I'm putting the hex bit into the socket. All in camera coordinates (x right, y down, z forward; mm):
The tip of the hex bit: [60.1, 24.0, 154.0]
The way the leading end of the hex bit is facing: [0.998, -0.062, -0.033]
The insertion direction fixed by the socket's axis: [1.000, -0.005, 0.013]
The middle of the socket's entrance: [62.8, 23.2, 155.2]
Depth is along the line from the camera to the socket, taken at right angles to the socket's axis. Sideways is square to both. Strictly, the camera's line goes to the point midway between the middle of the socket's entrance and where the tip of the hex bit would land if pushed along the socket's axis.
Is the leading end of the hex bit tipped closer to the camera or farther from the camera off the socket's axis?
Closer
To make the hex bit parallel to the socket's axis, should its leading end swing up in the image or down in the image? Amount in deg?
3 deg down
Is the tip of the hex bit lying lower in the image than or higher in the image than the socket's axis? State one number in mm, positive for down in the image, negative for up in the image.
1
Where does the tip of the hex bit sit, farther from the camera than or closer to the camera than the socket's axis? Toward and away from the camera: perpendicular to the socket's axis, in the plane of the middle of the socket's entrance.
Closer
